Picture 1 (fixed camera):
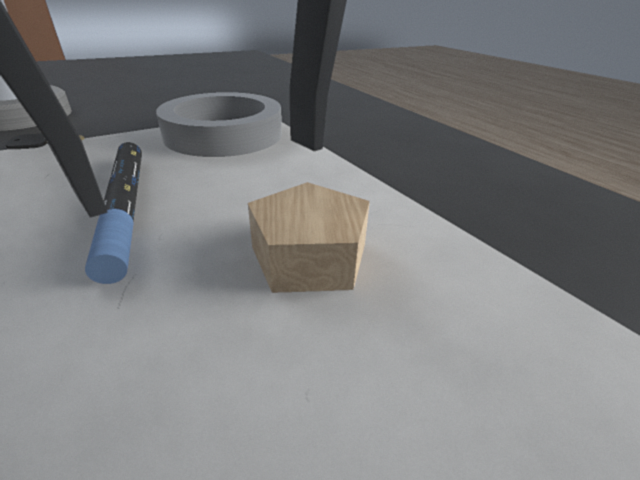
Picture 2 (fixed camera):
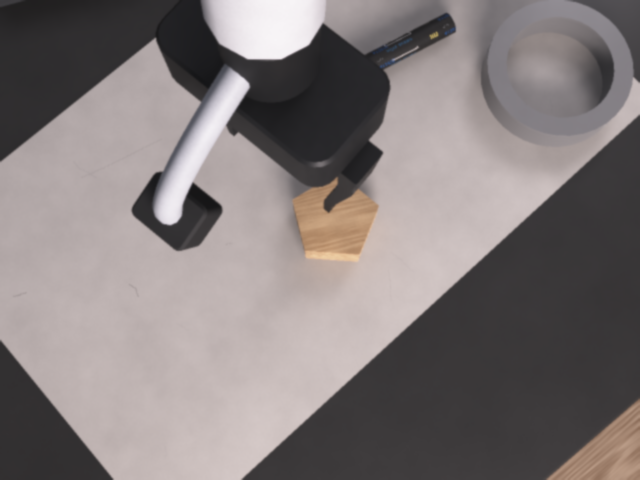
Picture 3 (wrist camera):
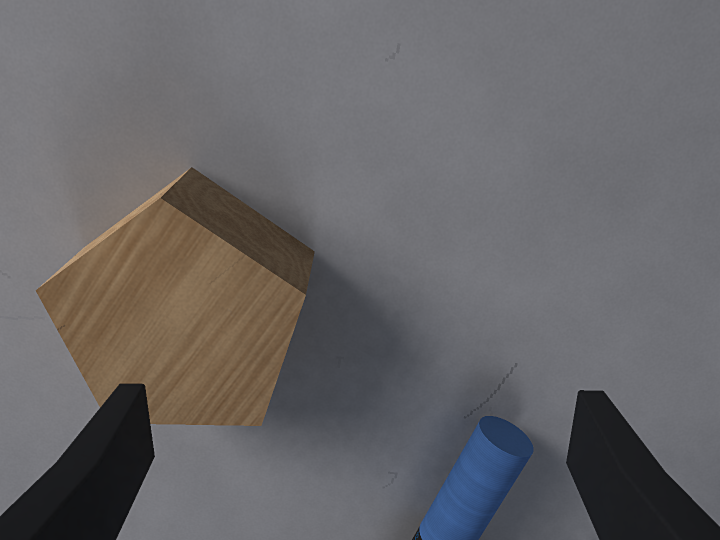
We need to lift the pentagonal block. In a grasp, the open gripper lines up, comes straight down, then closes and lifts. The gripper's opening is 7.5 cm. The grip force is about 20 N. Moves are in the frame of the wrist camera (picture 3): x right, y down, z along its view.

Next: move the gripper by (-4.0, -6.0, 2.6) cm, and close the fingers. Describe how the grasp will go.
The fingers miss it, and close on air.

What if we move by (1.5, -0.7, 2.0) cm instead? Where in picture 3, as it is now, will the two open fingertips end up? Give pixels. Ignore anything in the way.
(252, 367) and (612, 372)

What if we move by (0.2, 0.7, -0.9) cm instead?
(143, 476) and (602, 483)

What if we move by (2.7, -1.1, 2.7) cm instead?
(314, 343) and (655, 348)

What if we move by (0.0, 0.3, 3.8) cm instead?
(202, 397) and (519, 402)
